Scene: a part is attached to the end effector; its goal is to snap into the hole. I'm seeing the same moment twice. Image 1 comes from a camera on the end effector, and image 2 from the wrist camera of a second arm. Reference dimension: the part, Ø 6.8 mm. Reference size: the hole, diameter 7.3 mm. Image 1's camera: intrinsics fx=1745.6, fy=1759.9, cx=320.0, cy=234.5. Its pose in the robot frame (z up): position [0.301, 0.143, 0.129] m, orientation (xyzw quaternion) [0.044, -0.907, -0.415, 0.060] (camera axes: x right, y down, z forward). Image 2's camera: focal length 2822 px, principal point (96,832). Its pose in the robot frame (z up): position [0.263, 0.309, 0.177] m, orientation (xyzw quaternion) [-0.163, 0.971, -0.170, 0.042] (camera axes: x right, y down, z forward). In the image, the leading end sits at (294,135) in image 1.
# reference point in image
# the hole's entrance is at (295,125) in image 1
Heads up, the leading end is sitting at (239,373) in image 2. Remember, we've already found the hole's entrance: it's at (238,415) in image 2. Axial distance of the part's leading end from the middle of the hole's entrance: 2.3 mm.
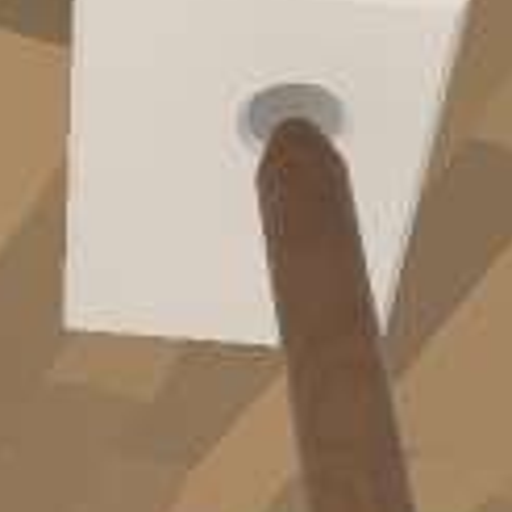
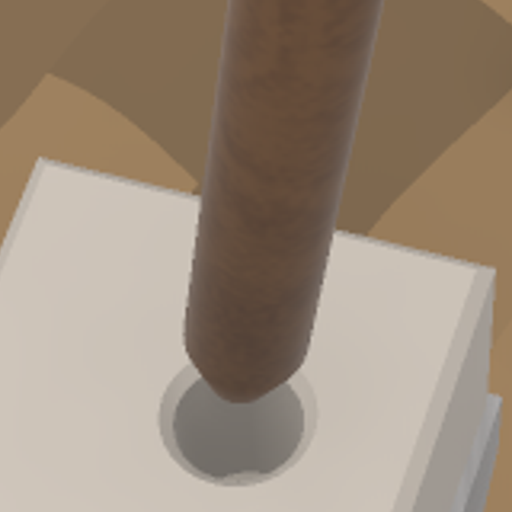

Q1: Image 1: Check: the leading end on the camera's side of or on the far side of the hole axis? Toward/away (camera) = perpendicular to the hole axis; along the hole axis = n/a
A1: Camera's side
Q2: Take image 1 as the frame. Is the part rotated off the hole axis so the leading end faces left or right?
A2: Left
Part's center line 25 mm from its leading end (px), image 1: (343,413)
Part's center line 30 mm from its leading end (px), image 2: (298,39)
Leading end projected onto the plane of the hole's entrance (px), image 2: (241,395)
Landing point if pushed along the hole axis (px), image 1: (294,113)
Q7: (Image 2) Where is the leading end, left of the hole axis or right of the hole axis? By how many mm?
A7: 0 mm
